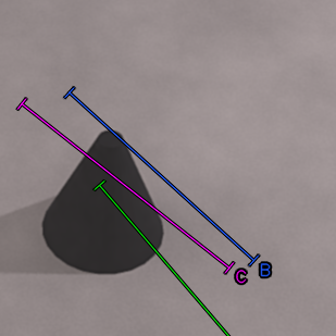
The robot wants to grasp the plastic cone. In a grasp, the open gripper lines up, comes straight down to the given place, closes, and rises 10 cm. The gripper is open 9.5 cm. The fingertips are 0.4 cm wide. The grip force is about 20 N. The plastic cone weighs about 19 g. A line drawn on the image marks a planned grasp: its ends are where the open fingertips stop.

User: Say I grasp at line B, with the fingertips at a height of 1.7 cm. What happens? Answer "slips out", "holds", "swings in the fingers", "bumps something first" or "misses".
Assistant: misses
